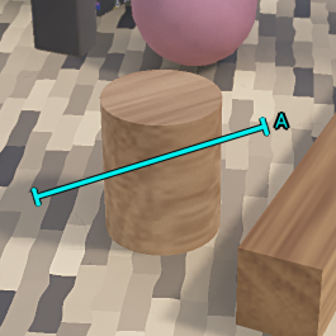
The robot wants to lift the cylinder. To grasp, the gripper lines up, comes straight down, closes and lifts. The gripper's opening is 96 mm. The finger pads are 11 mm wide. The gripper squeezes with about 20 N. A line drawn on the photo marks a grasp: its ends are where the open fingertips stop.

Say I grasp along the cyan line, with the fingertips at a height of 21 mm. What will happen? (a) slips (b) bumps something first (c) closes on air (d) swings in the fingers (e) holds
e
